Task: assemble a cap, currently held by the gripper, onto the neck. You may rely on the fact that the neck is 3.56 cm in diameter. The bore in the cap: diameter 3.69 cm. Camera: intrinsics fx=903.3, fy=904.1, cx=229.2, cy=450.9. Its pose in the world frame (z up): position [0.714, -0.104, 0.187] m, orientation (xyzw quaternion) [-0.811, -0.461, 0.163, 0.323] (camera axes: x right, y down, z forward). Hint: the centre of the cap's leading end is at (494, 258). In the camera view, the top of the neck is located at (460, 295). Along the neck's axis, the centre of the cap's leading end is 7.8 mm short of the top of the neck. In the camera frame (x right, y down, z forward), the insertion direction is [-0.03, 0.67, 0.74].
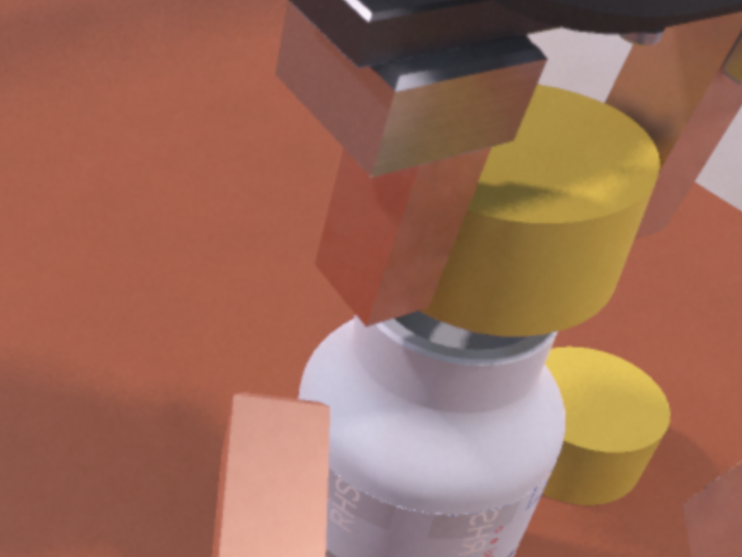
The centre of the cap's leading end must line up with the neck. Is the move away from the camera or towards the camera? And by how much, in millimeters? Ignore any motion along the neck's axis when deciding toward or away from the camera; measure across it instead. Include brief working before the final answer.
Leading end at (494, 258), neck at (460, 295)
Gap along the axis ≈ 7.8 mm
Pushed straight on, it lands at (483, 295)
Its miss has a component of 5.7 px away from the camera
Scale that way ≈ 3.36 px/mm
Offset = 5.7 / 3.36 = 1.7 mm
Answer: Towards, 1.7 mm
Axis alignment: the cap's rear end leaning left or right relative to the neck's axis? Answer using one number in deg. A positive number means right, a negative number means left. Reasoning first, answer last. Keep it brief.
Leading end at (494, 258)
20 mm back along its center line: (520, 154)
If it were straight, that would be at (526, 152)
The difference has a component of 5.6 px left
At about 6.6 px/mm, that's 5.6 / 6.6 = 0.8 mm
Its rear end leans asin(0.8 / 20) = 2° that way, so its leading end points right
Answer: -2
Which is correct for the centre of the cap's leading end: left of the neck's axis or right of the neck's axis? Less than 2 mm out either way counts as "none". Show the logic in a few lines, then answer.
Leading end at (494, 258), neck at (460, 295)
Gap along the axis ≈ 7.8 mm
Pushed straight on, it lands at (483, 295)
Its miss has a component of 22.6 px right
Scale that way ≈ 5.73 px/mm
Offset = 22.6 / 5.73 = 3.9 mm
Answer: Right
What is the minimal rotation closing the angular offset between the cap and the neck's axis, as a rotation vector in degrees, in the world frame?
[-4, 0, 0]
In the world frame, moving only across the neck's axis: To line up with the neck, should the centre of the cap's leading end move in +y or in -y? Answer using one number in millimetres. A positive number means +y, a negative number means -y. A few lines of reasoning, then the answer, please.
Move right ≈ -3.9 mm, along [0.78, 0.62, 0.00]
Move away from the camera ≈ -1.7 mm, along [-0.62, 0.78, 0.00]
y: -3.9 × 0.62 + -1.7 × 0.78 = -3.7 mm
Answer: -3.7
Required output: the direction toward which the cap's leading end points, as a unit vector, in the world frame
[0.00, 0.06, -1.00]
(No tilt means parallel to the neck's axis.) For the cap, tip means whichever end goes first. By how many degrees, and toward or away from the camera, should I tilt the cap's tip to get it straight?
3 degrees, toward the camera.
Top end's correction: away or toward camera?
away
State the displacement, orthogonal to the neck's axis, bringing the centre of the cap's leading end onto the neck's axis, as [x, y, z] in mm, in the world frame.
[-2.0, -3.8, 0.0]
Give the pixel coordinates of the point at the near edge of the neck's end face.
(442, 354)
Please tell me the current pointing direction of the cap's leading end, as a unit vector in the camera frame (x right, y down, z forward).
[0.02, 0.65, 0.76]
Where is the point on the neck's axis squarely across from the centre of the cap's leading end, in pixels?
(470, 259)
